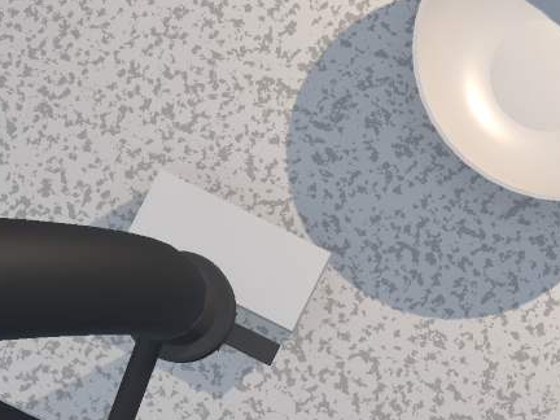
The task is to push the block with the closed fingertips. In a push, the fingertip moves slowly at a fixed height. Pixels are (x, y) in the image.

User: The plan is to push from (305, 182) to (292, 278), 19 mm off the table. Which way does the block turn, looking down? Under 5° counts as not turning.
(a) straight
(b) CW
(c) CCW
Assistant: b

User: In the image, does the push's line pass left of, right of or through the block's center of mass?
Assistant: Right of it

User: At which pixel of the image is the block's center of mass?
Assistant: (227, 252)

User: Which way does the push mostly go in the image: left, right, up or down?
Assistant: down
